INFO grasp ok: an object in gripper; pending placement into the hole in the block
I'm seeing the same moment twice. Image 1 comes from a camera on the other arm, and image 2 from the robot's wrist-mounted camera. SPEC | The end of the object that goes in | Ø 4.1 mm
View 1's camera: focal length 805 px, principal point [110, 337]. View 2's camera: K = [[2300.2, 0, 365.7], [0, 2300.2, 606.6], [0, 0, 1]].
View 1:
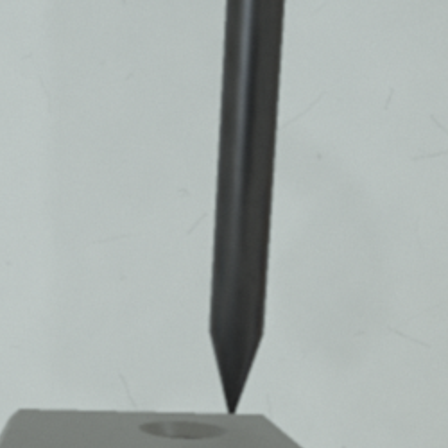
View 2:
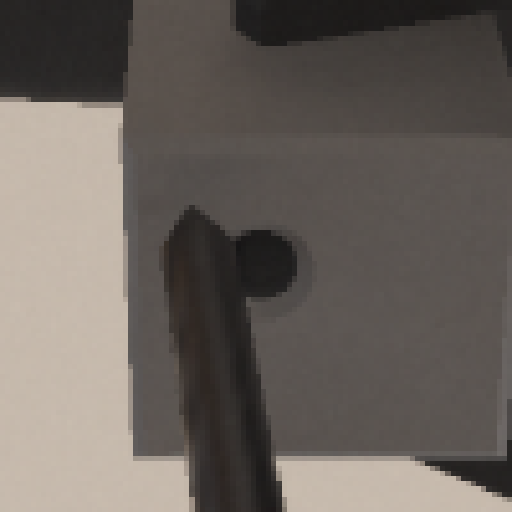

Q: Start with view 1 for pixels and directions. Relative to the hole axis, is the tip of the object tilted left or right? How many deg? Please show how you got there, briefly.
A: Tip at [231, 412]
20 mm back along its center line: [247, 138]
If it were straight, that would be at [242, 140]
The difference has a component of 4.3 px right
At about 14.11 px/mm, that's 4.3 / 14.11 = 0.3 mm
Its tail end leans asin(0.3 / 20) = 1° that way, so its tip points left
Answer: Left, 1°

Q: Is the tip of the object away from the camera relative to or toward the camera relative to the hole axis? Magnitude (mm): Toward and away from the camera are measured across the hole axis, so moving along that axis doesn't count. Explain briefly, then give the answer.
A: View 1: tip at [231, 412], hole at [182, 429]
View 2: tip at [191, 210], hole at [260, 272]
Let g be the gap along the axis, d the offset away from view 1's camera, and s the offset to the right in view 1
s ≈ 3.5 mm
In view 1 it looks 1.4 mm out along the axis: 0.98 g + 0.19 d - 0.01 s = 1.4
In view 2 it looks -3.7 mm across the axis (right is positive): -0.98 d + 0.17 s = -3.7
Solving: g = 0.6 mm, d = 4.4 mm
Answer: Away, 4.4 mm

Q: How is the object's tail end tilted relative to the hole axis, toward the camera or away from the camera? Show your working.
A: If it were straight, the object would be seen about 80° from end-on
It's seen about 76° from end-on
Its tail end leans 80 - 76 = 4° toward the camera, so its tip points away from the camera
Answer: Toward

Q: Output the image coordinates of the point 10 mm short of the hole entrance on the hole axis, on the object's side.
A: [187, 286]

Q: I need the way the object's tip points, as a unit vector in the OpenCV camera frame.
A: [-0.03, 0.99, 0.16]

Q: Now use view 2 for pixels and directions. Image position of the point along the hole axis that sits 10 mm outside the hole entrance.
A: [262, 352]

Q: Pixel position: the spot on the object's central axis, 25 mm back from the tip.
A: [225, 425]

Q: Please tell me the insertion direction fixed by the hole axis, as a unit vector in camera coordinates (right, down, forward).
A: [-0.05, -0.55, 0.83]

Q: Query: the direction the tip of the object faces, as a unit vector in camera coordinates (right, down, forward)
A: [-0.13, -0.55, 0.83]

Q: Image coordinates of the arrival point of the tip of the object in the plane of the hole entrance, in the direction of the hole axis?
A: [191, 206]

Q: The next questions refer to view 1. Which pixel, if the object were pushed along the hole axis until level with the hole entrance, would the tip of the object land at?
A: [231, 420]

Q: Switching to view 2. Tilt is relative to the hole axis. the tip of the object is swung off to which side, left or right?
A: left

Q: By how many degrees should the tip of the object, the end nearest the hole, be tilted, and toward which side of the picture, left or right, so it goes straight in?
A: 4° to the right
